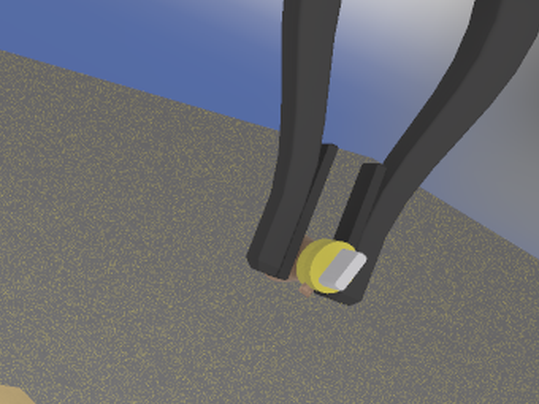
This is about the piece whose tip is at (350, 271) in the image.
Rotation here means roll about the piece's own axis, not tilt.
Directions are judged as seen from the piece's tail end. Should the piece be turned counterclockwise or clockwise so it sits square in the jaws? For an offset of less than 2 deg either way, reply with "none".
clockwise
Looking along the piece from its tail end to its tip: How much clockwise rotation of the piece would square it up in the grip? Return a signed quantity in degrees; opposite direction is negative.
17.5
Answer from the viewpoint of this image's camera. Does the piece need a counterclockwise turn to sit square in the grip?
yes
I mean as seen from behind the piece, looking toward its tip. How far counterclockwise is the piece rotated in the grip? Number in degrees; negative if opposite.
17.5
